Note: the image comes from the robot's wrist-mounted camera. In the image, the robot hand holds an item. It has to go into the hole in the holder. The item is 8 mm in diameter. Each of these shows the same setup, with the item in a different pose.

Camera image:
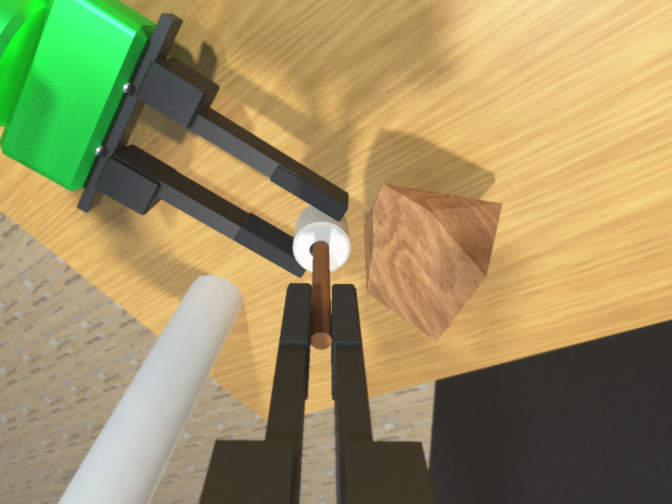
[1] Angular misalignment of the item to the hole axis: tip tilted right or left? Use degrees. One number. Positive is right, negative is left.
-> 0
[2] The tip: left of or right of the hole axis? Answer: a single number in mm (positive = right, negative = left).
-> 1.5
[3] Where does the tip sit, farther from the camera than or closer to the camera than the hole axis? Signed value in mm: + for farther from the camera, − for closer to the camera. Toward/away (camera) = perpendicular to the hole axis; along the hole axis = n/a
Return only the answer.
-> -1.6
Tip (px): (321,247)
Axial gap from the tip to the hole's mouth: 0.3 mm

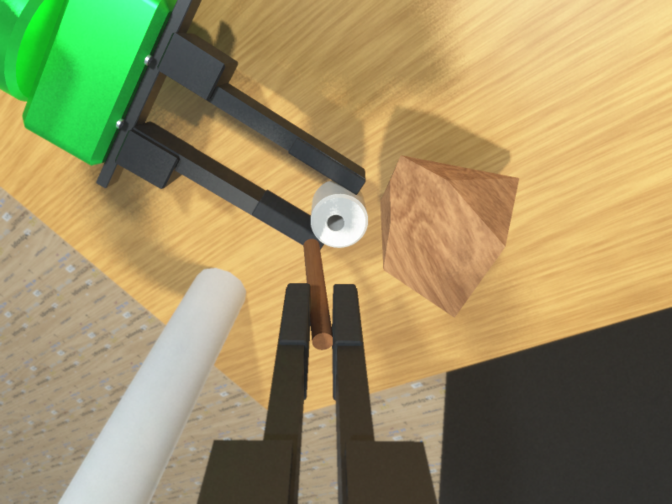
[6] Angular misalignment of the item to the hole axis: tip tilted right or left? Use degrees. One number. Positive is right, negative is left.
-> -5
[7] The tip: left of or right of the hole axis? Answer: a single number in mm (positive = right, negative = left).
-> -11.9
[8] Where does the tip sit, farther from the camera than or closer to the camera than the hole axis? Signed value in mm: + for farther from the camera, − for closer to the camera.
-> 9.7
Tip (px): (311,246)
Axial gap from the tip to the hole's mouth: 6.3 mm
